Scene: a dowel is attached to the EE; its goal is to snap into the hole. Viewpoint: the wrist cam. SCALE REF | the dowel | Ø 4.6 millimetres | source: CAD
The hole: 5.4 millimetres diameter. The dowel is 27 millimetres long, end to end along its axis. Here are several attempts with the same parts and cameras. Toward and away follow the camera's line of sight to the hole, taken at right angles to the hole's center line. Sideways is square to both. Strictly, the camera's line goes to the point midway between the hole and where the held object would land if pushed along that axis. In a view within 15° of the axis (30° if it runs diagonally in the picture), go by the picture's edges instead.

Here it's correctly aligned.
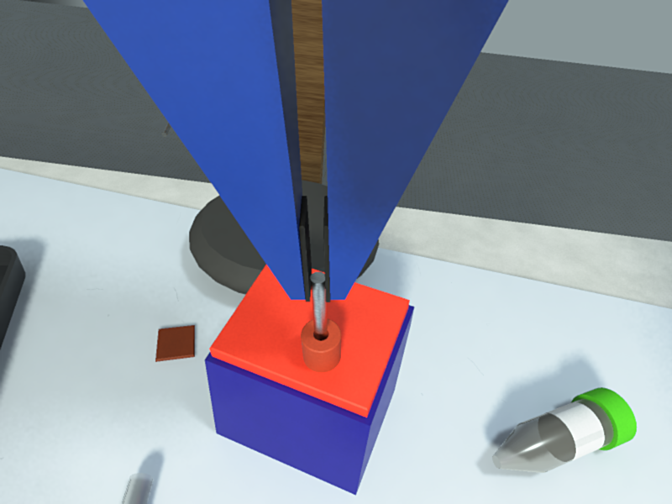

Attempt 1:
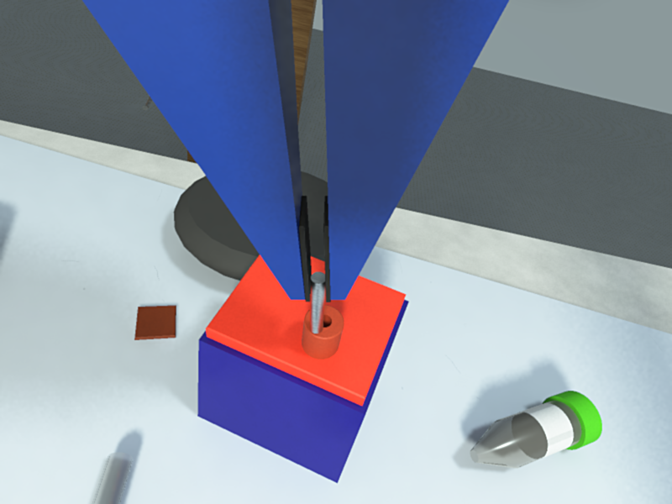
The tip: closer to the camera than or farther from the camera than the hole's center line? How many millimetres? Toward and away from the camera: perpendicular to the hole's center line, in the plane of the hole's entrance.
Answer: 3.8 mm closer
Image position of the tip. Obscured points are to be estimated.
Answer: [316, 327]
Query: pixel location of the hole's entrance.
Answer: [324, 320]

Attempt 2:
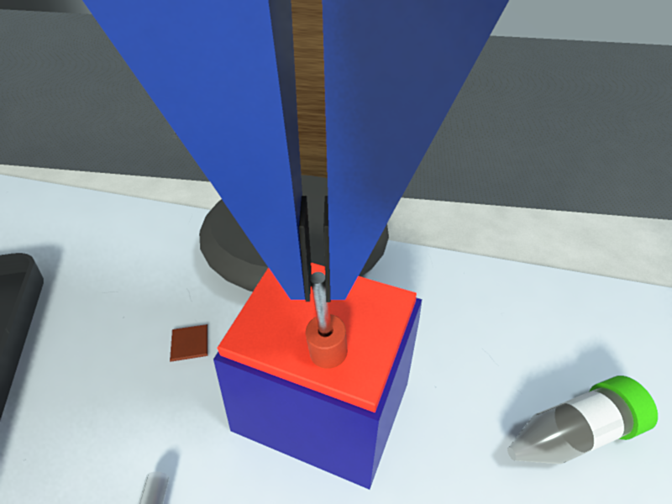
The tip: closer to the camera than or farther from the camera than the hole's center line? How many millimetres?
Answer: 0.3 mm closer
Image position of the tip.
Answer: [325, 327]
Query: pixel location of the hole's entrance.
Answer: [325, 330]

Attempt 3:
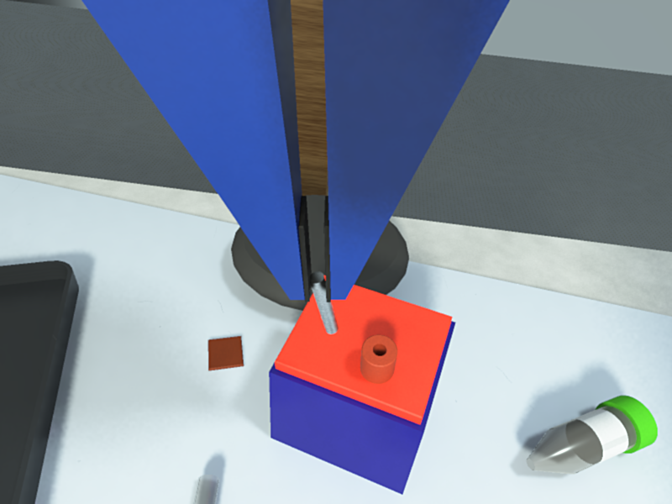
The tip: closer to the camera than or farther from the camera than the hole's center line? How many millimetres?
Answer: 6.8 mm closer
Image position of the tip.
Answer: [331, 328]
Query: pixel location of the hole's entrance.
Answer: [379, 349]

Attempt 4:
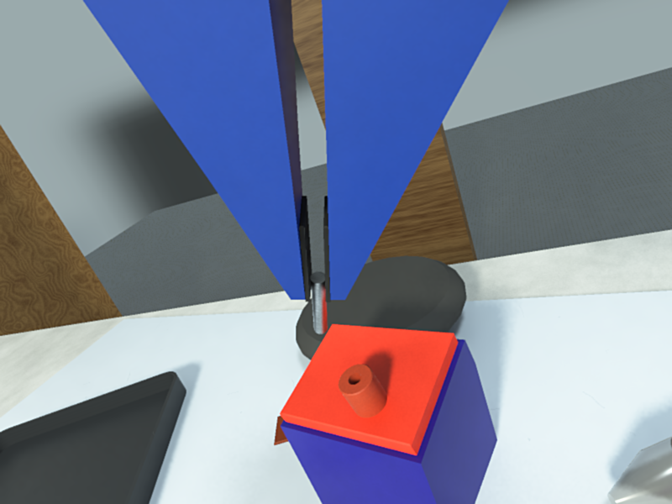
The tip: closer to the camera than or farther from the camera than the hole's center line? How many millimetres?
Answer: 0.1 mm farther
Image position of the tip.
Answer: [320, 328]
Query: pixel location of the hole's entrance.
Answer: [354, 378]

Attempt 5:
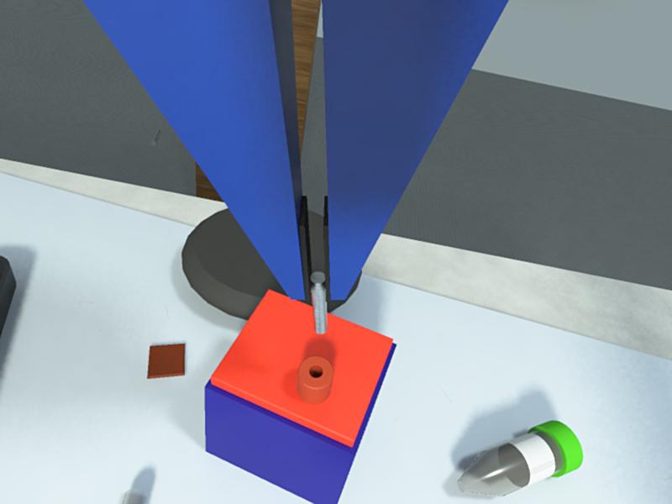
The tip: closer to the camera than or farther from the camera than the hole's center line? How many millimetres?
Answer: 1.1 mm farther
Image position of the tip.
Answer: [320, 328]
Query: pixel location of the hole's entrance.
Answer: [316, 371]

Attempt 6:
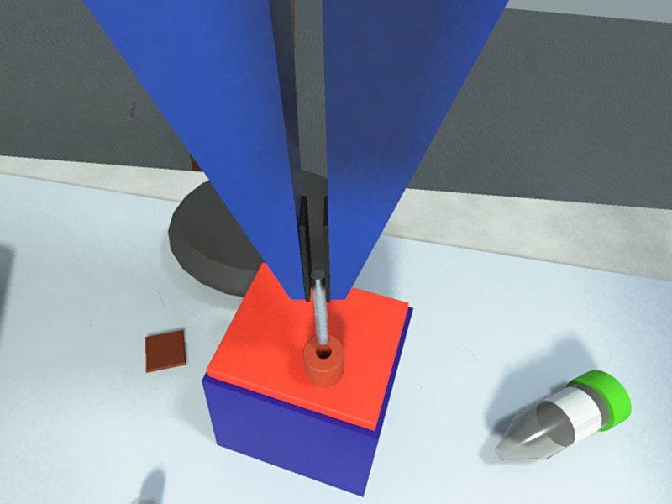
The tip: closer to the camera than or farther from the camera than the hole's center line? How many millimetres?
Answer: 2.9 mm farther
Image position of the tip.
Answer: [322, 339]
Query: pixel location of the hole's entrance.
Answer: [323, 351]

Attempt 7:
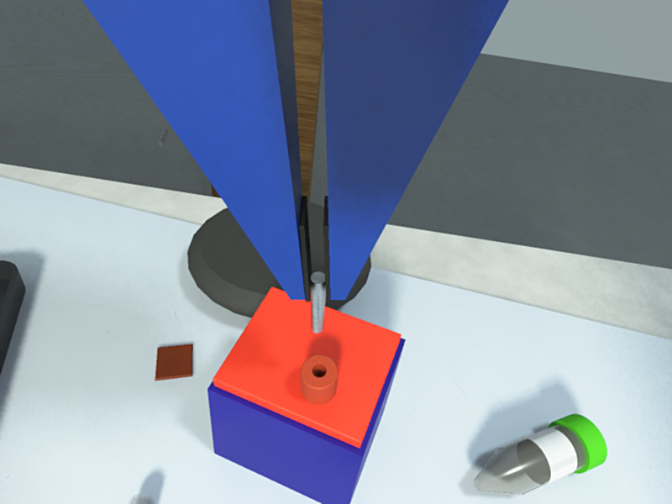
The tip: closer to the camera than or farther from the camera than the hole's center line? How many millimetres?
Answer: 4.7 mm farther
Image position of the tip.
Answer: [317, 327]
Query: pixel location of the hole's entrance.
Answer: [319, 370]
